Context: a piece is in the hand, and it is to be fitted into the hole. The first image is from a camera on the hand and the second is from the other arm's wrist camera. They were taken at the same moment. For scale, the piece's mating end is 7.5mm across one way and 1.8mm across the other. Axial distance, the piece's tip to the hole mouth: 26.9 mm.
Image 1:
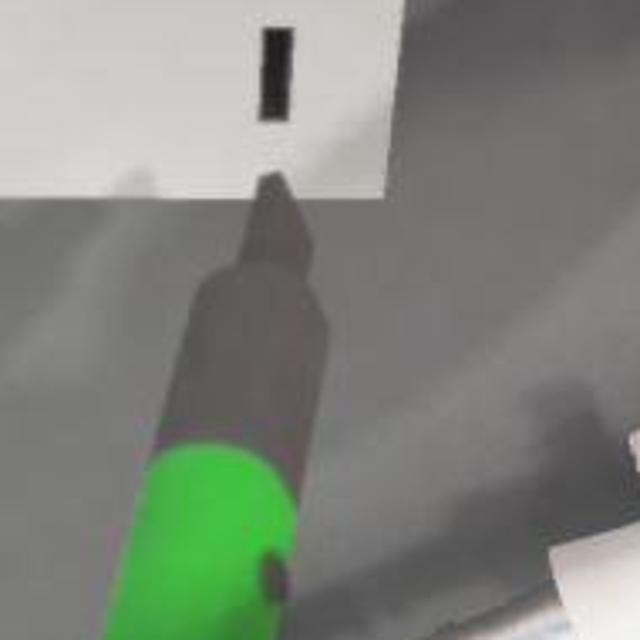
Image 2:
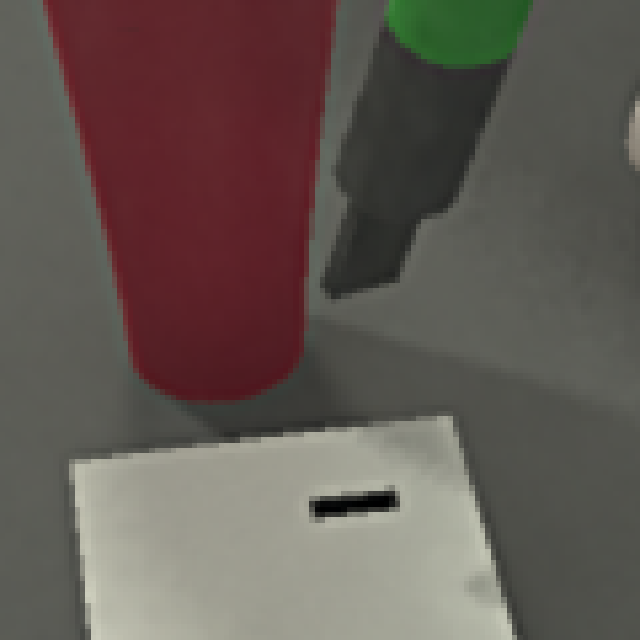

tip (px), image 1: [287, 208]
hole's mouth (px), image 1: [276, 75]
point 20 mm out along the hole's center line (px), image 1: [277, 162]
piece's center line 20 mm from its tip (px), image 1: [246, 387]
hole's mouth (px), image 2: [354, 504]
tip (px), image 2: [358, 284]
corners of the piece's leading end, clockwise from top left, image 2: [319, 287], [387, 268], [397, 282], [329, 301]
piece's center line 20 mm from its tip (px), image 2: [417, 123]
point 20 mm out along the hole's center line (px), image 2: [351, 349]
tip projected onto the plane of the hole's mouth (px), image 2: [362, 497]
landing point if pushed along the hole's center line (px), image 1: [284, 85]
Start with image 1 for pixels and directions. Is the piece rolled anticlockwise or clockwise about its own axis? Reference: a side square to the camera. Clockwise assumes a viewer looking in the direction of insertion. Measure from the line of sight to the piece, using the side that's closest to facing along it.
anticlockwise
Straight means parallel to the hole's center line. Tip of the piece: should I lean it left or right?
Left.
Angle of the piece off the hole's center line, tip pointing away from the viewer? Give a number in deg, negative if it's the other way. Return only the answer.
-13
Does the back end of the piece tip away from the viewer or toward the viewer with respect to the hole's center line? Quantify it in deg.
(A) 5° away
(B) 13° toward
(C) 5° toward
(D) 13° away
D
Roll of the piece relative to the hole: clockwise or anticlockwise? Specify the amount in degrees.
23° anticlockwise
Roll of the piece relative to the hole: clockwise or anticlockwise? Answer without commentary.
anticlockwise
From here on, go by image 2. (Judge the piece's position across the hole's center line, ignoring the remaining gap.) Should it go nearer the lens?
Yes
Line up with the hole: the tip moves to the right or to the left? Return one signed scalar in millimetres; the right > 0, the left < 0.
-1
